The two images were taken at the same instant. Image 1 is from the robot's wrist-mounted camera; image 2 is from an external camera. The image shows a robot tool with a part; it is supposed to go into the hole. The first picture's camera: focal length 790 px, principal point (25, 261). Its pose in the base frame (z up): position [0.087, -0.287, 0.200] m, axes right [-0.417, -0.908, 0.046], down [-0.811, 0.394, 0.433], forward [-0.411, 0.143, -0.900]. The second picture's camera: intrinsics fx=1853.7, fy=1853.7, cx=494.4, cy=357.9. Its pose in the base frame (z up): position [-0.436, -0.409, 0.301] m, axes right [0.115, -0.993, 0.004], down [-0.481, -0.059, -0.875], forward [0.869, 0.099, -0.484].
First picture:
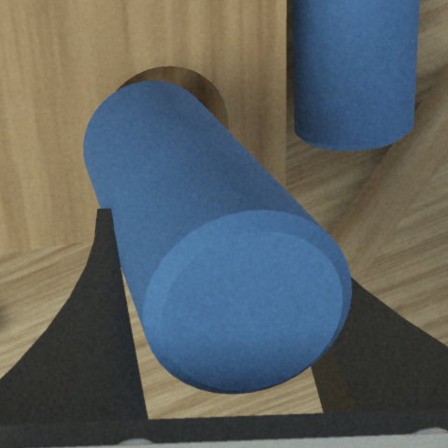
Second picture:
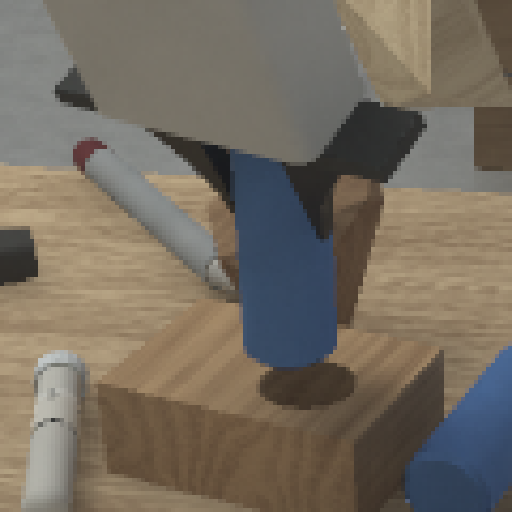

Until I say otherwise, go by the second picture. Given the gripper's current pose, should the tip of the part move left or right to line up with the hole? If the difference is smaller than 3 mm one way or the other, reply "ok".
Right
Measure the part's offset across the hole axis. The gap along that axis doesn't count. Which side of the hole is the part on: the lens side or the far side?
the far side
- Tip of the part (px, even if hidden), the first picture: (146, 142)
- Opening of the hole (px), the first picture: (163, 131)
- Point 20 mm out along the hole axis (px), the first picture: (184, 160)
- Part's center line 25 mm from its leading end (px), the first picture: (171, 183)
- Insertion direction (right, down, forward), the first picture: [-0.05, -0.43, 0.90]
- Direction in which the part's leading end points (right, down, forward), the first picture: [-0.05, -0.43, 0.90]
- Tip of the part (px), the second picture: (291, 349)
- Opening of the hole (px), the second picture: (307, 383)
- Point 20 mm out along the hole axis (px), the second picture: (304, 323)
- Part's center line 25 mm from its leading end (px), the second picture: (286, 272)
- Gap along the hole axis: 9.5 mm
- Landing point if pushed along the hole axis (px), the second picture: (292, 378)
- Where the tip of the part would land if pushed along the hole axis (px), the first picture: (138, 130)
